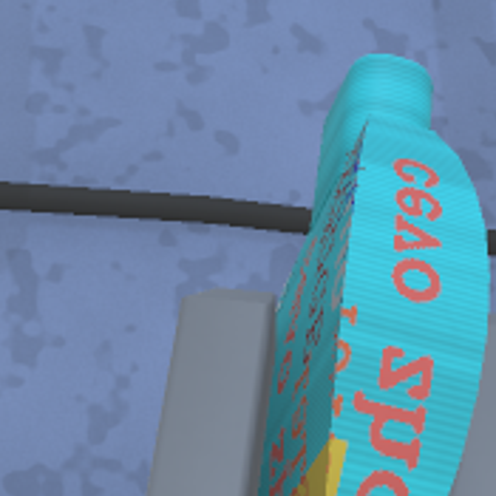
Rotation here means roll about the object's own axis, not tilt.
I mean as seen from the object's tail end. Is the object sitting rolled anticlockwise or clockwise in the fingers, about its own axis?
clockwise
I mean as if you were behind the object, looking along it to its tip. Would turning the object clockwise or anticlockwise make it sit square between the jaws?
anticlockwise
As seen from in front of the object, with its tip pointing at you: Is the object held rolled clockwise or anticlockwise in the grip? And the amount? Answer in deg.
anticlockwise, 15°
